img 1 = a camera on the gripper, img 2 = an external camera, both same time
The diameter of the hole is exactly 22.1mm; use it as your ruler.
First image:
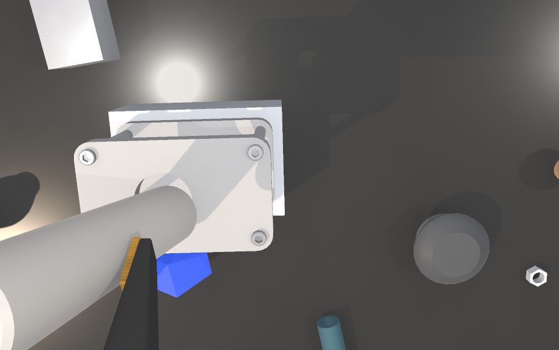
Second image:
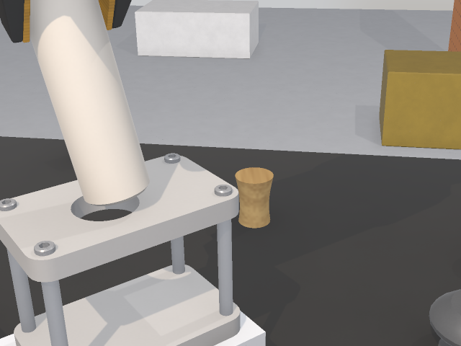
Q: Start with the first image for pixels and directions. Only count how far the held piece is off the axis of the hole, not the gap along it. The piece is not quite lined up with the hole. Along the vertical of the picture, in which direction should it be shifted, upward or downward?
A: Upward

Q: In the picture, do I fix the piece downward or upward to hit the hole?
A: Fix it upward in the picture.

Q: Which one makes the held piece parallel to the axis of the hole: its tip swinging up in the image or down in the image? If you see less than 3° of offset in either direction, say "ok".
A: Up

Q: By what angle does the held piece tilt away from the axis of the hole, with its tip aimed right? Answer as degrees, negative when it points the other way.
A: 8.3
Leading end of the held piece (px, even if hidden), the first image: (169, 214)
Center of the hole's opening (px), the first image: (163, 201)
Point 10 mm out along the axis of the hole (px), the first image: (156, 209)
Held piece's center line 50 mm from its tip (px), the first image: (102, 248)
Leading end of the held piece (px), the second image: (118, 192)
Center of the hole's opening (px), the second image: (105, 204)
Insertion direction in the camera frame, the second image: [0.02, 0.91, 0.42]
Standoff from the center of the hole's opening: 5.1 mm
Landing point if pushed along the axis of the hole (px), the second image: (119, 206)
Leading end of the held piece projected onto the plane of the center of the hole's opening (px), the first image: (172, 209)

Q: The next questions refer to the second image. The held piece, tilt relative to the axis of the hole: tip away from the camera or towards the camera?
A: Towards

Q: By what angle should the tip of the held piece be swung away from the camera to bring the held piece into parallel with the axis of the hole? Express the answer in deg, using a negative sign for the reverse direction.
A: 4.2

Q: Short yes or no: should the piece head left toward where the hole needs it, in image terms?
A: Yes

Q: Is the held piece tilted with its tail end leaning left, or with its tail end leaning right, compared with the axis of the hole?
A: Left
